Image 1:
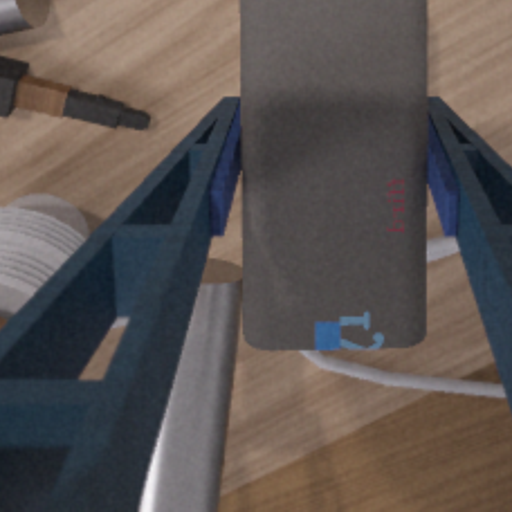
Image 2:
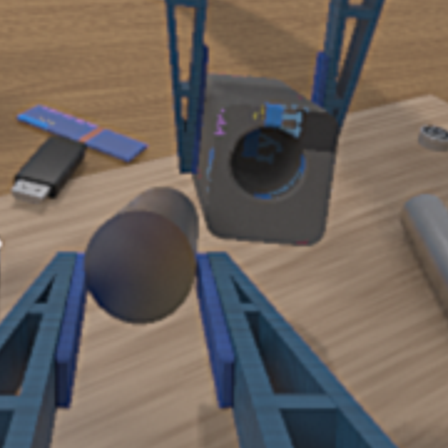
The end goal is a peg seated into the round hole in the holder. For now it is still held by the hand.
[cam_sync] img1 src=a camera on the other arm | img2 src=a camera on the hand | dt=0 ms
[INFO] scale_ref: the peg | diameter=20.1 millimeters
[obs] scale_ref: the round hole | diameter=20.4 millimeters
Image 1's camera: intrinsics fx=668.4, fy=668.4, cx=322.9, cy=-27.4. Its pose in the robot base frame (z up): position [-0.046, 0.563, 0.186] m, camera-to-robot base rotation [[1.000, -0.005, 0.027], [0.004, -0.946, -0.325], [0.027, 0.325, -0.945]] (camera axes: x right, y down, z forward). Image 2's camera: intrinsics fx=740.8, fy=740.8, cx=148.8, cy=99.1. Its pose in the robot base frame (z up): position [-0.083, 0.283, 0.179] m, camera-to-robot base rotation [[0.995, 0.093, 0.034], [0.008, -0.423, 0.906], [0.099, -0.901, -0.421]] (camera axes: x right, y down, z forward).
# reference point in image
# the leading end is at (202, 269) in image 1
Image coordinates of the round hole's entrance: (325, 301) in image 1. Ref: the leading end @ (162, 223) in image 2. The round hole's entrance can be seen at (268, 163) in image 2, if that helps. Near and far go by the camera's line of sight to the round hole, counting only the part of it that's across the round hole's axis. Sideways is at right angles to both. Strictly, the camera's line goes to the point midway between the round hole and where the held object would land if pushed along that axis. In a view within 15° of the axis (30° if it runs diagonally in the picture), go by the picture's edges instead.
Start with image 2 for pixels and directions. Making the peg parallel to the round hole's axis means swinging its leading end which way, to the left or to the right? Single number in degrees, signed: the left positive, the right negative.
+1

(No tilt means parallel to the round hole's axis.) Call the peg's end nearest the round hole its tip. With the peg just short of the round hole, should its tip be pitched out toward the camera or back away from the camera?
Out toward the camera

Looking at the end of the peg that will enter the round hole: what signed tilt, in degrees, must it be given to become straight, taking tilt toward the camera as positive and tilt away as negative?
13°

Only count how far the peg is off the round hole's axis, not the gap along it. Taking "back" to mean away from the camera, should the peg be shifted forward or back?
forward

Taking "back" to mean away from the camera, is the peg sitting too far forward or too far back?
too far back

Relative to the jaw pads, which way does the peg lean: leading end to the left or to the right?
Right
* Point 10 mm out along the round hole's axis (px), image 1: (325, 350)
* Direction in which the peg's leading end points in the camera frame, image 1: [0.11, -0.98, 0.15]
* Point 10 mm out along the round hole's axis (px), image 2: (275, 173)
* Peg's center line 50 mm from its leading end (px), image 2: (147, 250)
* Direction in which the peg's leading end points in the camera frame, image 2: [0.08, 0.06, 1.00]
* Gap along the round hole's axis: 2 mm
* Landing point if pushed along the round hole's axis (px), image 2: (162, 220)
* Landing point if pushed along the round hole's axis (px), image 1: (202, 258)
